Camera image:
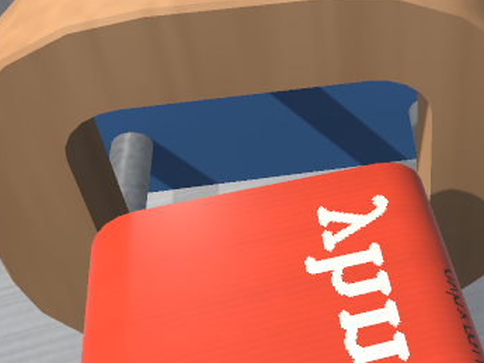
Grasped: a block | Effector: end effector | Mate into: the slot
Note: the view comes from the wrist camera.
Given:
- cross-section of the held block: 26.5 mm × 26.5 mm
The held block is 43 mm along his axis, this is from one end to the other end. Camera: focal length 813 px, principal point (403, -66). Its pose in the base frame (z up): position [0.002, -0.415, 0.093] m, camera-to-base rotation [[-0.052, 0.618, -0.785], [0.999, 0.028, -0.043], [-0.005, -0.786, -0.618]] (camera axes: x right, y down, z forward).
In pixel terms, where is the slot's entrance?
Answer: (266, 205)
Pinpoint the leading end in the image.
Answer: (274, 291)
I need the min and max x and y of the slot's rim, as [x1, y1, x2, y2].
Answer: [48, 73, 433, 312]
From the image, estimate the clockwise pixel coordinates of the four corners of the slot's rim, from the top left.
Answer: (48, 117), (433, 73), (428, 269), (131, 312)
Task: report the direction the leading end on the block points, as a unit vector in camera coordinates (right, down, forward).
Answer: [-0.25, -0.48, 0.84]
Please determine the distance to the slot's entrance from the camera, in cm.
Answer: 7.7 cm
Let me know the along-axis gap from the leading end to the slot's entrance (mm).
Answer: 5.6 mm
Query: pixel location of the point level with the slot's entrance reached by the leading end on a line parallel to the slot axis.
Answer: (273, 233)
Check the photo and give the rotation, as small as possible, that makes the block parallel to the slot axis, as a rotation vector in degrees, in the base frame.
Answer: [-2, 8, -6]
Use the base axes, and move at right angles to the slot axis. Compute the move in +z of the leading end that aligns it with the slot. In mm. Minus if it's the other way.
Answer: 4.5
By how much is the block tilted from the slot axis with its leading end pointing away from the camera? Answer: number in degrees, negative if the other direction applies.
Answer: 9
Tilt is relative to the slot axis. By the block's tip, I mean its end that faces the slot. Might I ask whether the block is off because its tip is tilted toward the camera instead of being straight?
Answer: No
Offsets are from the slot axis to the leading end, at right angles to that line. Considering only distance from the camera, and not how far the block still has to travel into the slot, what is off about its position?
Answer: It is too far from the camera
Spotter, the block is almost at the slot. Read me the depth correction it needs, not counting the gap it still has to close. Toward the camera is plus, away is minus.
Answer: +4.5 mm
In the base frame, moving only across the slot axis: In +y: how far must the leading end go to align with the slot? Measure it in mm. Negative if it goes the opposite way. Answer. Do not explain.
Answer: -0.1
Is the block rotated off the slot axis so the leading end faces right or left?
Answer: Left
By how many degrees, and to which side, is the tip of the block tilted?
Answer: 5° to the left
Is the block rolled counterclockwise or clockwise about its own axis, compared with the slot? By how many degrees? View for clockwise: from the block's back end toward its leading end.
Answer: Clockwise, 1 degree
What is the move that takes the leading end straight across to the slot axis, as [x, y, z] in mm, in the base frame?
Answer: [0.0, -0.1, 4.5]
